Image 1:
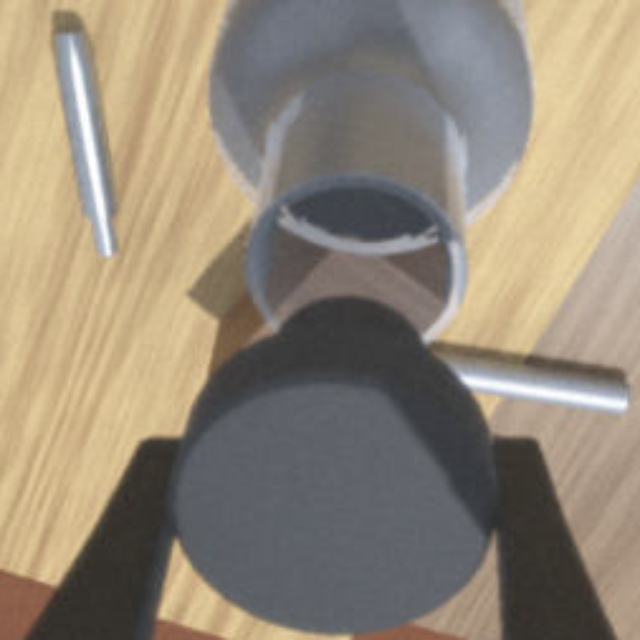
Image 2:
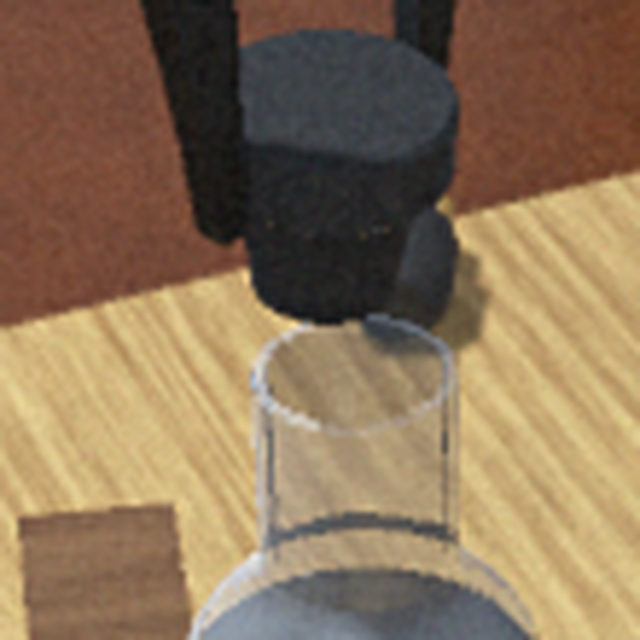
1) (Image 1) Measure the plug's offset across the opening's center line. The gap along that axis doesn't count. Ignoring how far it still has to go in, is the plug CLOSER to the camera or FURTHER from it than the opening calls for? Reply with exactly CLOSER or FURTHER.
FURTHER
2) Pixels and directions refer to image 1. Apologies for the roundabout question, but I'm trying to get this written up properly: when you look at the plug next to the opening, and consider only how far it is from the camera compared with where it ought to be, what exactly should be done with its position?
Move it closer to the camera
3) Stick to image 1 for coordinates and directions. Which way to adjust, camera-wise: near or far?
Near.
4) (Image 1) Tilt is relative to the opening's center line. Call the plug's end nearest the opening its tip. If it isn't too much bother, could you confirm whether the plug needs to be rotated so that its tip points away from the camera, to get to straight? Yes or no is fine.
No
